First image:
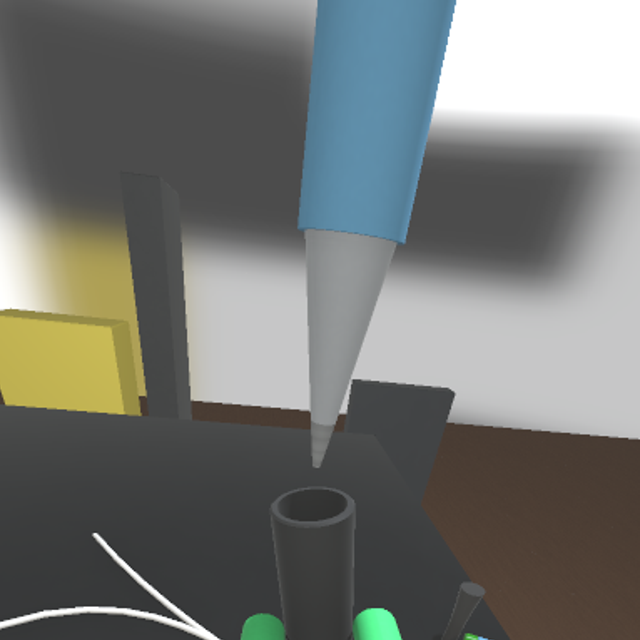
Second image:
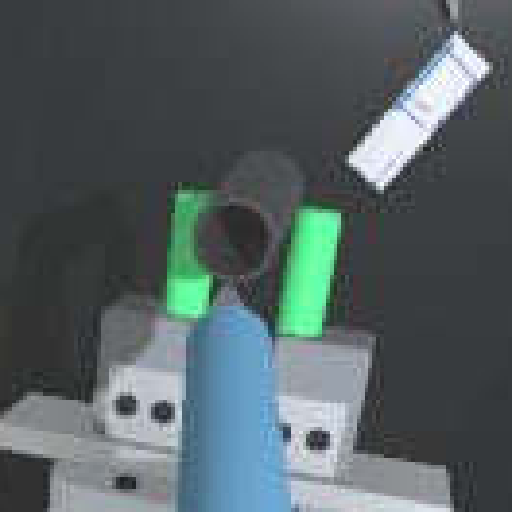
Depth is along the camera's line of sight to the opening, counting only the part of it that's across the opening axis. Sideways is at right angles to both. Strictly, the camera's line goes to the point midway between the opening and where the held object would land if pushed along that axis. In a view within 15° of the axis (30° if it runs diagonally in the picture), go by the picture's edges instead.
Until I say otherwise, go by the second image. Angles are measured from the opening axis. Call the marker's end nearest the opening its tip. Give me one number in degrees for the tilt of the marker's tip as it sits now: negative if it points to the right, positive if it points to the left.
+9.8°
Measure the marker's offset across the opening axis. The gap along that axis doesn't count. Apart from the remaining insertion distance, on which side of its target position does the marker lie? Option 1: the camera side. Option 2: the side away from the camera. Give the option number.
2
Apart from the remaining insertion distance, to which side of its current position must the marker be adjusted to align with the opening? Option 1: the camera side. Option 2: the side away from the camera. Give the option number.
1
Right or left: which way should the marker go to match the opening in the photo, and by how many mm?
Left, 2.8 mm
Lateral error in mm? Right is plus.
2.8 mm
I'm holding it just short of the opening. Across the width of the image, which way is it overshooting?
To the right.
